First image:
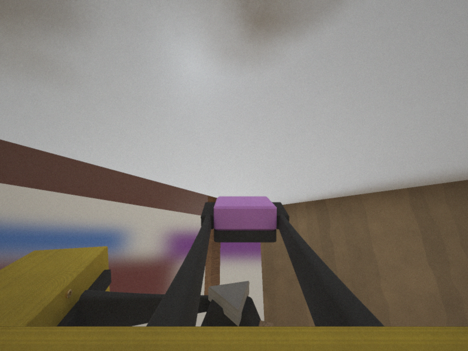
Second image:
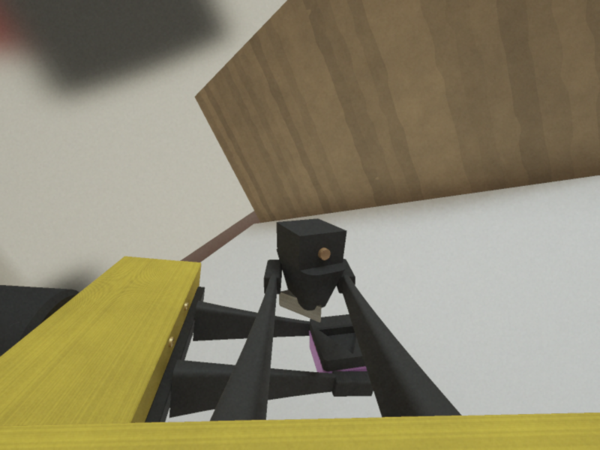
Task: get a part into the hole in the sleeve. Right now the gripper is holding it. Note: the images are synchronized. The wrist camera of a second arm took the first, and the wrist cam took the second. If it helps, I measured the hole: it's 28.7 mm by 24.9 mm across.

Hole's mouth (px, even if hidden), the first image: [243, 232]
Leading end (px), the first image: [232, 291]
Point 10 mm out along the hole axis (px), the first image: [243, 245]
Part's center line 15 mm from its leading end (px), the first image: [231, 313]
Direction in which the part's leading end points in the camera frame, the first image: [0.00, -0.99, -0.11]
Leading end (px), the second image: [306, 307]
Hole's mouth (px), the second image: [342, 334]
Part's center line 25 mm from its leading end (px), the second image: [308, 269]
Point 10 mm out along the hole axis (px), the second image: [343, 321]
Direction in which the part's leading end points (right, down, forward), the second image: [-0.04, 0.97, 0.23]
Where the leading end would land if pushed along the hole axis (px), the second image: [305, 348]
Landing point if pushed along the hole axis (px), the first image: [232, 247]

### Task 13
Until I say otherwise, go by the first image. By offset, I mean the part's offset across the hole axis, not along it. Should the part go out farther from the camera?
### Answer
Yes

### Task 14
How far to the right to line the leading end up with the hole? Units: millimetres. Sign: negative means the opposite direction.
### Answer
+8

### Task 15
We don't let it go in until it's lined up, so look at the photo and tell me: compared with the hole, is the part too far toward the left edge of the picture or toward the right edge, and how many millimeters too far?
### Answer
Toward the left edge, 8 mm

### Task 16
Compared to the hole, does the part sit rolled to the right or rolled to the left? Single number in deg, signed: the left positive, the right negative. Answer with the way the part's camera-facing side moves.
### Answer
+17

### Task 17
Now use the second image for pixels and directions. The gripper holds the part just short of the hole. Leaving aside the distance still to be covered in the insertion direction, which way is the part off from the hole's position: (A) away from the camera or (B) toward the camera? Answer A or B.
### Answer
B
